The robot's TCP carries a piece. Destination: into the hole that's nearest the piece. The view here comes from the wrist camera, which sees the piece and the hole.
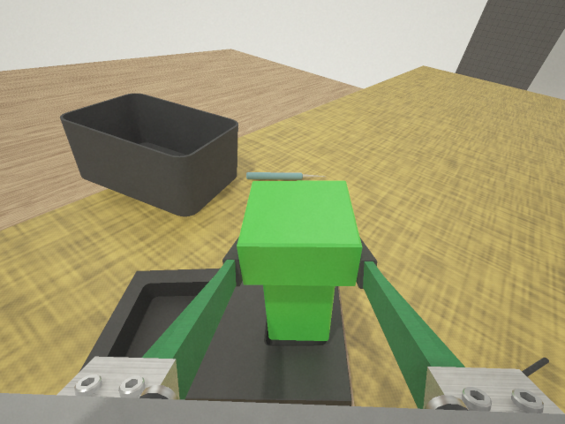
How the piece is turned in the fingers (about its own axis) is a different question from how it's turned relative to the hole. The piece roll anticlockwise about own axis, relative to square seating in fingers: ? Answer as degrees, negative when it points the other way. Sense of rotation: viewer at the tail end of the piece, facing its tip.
0
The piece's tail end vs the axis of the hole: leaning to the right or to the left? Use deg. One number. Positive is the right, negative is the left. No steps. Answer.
4
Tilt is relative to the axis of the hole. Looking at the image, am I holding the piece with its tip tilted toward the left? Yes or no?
Yes
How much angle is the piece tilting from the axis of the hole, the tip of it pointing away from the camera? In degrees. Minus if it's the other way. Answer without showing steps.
0
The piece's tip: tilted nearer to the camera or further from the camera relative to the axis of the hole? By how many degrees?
0 degrees
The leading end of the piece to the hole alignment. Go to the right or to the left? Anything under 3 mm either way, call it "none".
none
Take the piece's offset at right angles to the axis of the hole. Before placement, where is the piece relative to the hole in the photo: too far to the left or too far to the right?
It's too far to the right.
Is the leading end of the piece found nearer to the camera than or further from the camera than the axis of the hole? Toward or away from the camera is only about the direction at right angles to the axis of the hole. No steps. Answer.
nearer
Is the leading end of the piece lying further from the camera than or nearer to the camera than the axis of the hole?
nearer
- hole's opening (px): (295, 316)
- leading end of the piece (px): (298, 313)
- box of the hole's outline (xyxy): [265, 293, 325, 344]
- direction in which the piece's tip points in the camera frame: [0.03, 0.80, 0.60]
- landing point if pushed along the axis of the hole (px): (299, 321)
